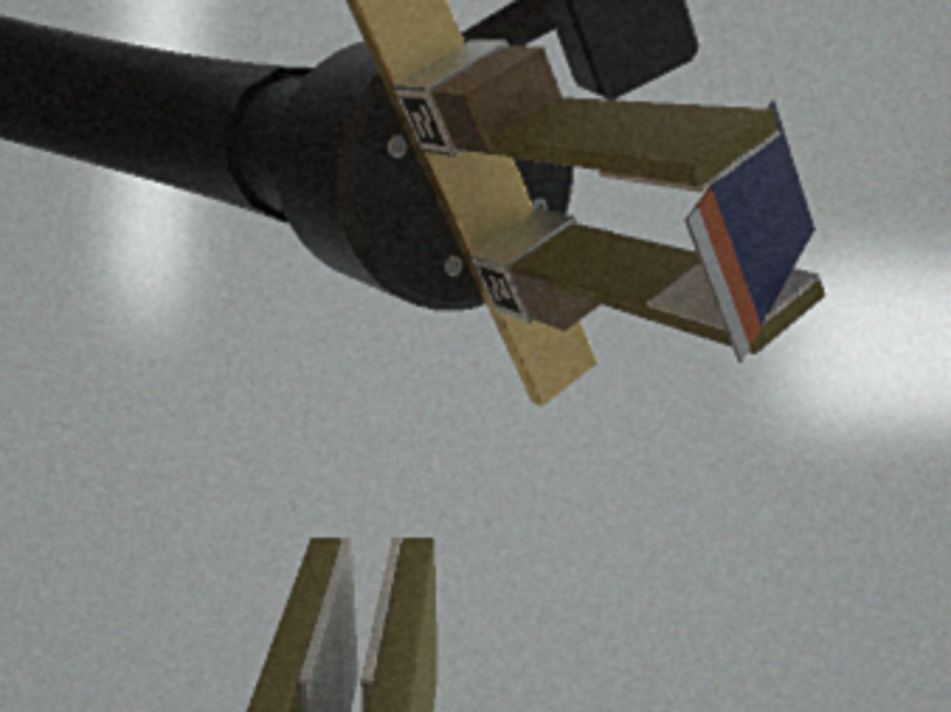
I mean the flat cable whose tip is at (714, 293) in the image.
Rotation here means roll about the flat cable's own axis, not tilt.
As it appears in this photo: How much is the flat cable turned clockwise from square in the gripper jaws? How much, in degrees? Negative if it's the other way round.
-2
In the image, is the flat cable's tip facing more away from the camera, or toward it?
Toward
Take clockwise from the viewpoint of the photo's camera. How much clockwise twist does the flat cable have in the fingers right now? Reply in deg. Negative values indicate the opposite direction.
-2
